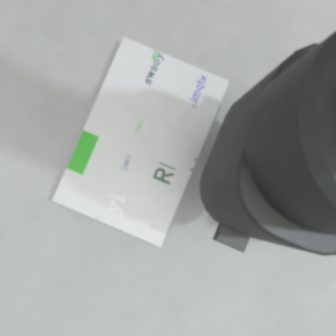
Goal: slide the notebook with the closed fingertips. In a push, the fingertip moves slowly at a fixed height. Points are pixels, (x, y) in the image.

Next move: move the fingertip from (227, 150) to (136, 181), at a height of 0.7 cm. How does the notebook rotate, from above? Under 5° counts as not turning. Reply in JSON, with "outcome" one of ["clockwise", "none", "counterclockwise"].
{"outcome": "clockwise"}
